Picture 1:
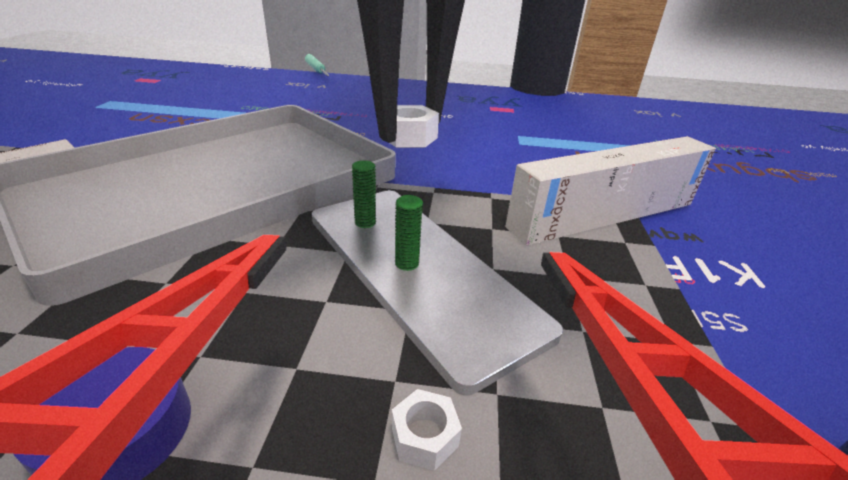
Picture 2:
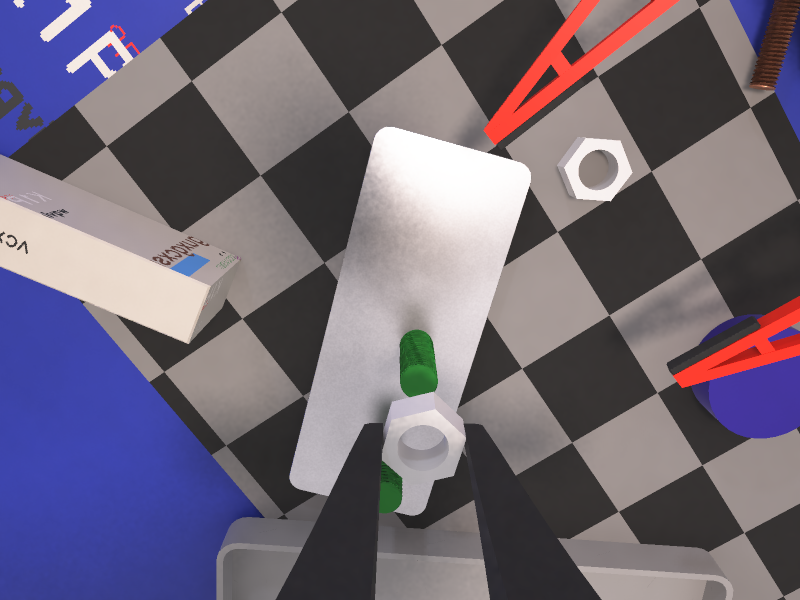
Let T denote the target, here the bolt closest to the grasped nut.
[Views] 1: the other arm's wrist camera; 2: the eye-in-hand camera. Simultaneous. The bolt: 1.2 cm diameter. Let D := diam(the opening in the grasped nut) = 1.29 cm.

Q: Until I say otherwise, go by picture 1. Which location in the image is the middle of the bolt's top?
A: (409, 201)
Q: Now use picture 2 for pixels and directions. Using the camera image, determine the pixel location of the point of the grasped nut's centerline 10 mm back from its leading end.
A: (423, 447)
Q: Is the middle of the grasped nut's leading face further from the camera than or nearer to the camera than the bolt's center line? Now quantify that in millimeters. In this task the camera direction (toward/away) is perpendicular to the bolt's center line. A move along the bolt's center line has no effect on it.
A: 1.0 mm further
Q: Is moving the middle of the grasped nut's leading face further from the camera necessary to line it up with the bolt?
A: No
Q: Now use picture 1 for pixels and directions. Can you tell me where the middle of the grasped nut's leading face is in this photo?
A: (409, 138)
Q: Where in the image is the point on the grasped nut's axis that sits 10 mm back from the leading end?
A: (409, 113)
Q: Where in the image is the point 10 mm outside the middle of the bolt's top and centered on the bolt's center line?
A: (409, 180)
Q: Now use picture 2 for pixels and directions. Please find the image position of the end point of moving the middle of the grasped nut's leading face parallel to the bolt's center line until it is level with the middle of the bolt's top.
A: (418, 385)
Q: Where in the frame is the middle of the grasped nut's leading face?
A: (421, 428)
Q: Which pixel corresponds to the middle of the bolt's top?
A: (419, 382)
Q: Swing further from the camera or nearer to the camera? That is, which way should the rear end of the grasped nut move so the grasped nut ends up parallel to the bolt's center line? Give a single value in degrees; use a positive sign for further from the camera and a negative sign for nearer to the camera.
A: -1
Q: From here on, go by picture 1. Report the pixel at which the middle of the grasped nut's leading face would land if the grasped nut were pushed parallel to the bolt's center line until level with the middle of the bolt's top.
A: (407, 200)
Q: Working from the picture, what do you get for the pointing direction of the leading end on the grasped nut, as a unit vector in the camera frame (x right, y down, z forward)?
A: [-0.03, 0.83, 0.55]
